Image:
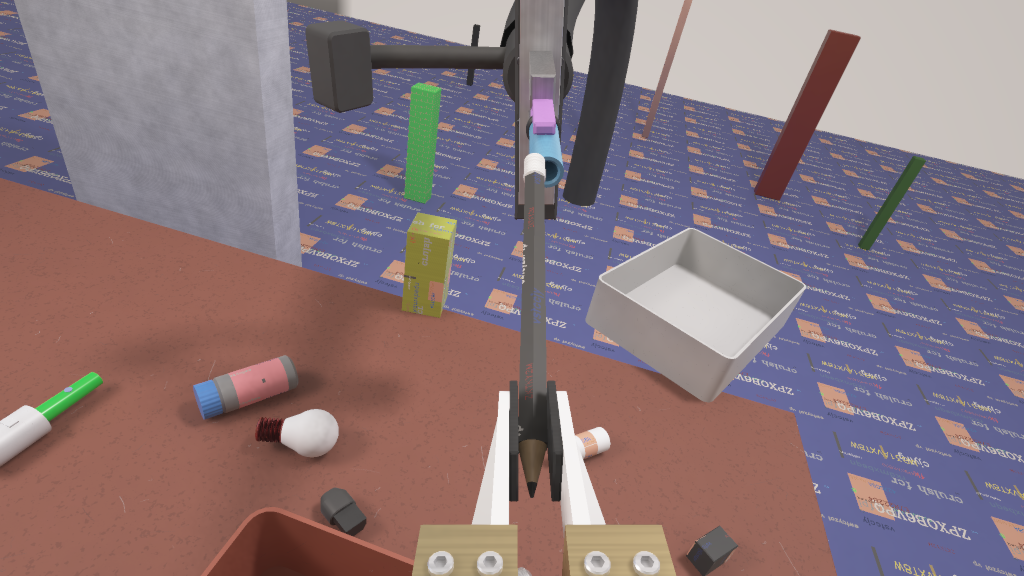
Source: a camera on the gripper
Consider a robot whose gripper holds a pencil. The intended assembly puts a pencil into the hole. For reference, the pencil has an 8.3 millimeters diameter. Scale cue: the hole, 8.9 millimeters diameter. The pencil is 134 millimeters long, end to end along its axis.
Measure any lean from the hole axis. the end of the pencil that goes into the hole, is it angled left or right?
right
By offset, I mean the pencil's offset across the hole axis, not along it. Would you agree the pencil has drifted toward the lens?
Yes
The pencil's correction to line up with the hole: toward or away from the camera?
Away
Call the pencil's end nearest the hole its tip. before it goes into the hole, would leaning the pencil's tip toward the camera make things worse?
yes
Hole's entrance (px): (546,172)
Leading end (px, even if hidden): (534,160)
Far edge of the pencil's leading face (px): (535,167)
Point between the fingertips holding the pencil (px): (531,403)
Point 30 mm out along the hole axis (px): (549,208)
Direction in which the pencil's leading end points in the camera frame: [0.03, -0.73, 0.68]
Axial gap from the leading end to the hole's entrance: 2.3 mm
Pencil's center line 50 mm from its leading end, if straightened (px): (537,224)
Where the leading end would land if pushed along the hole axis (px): (534,158)
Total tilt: 10 deg
